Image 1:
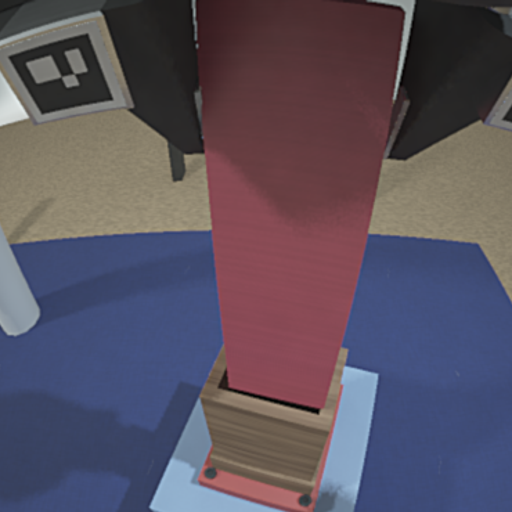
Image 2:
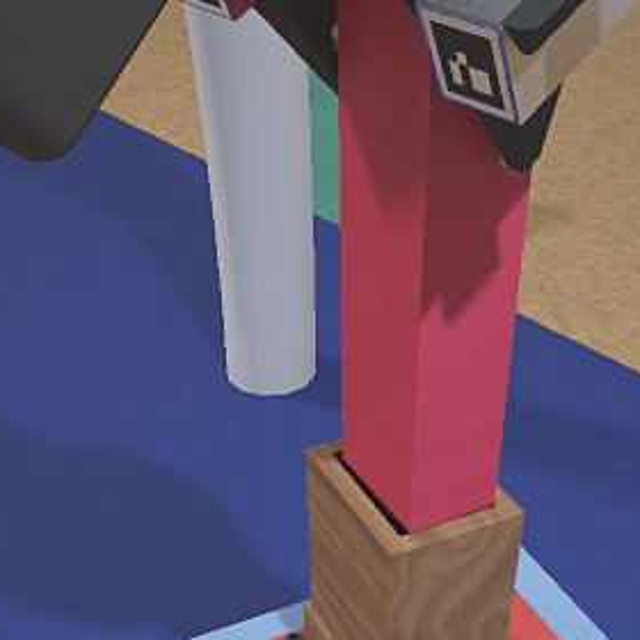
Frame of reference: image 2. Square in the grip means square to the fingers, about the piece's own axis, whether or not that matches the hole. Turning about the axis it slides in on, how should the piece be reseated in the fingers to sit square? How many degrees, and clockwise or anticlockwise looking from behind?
15 degrees anticlockwise

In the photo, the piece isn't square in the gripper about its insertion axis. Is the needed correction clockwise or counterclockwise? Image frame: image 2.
Counterclockwise

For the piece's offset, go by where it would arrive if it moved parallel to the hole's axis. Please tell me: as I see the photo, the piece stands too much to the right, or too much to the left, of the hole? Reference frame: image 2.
Too much to the right

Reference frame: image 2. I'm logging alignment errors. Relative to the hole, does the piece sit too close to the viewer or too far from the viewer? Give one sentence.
It sits too close to the viewer.

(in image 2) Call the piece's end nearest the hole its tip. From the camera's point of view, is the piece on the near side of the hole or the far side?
The near side.

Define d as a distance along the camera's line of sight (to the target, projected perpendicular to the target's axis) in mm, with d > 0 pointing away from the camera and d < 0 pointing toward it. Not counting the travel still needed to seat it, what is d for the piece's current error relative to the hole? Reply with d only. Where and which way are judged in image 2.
-2.1

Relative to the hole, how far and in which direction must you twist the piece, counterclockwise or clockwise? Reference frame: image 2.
Twist it 2° clockwise.

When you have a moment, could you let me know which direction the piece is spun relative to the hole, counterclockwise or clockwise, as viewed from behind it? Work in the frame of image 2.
Counterclockwise

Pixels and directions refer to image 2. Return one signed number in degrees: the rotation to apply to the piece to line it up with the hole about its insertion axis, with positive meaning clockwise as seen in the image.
2
